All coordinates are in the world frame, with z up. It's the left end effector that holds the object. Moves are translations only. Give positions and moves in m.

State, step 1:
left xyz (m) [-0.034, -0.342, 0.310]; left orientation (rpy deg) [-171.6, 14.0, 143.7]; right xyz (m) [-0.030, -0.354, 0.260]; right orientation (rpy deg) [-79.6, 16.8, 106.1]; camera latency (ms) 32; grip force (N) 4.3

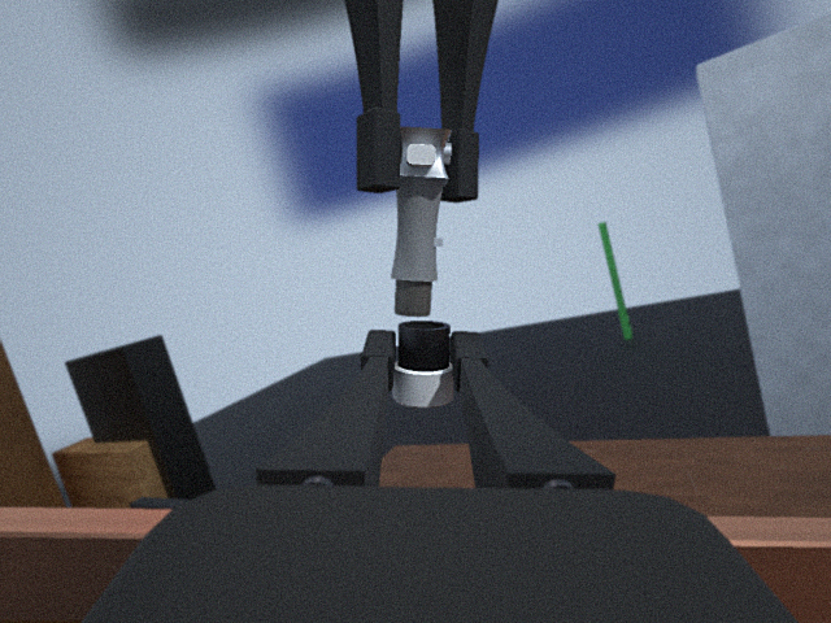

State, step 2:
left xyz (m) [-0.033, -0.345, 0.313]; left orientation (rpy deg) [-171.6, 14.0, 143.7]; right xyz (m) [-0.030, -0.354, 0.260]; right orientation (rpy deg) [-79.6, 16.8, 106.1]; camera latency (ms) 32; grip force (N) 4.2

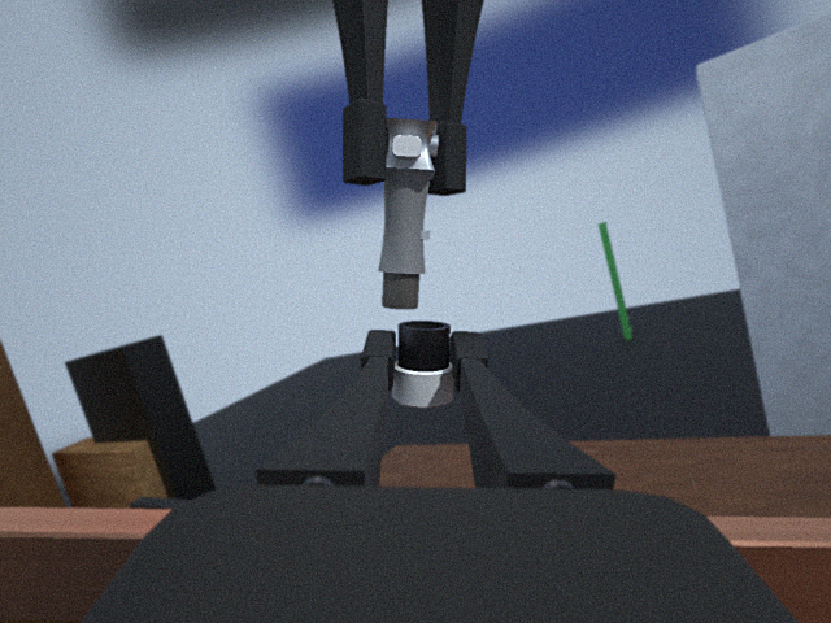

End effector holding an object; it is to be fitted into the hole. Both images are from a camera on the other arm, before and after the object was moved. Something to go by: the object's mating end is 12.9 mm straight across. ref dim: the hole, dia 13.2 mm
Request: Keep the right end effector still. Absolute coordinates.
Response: [-0.030, -0.354, 0.260]

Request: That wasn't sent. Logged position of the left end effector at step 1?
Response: [-0.034, -0.342, 0.310]
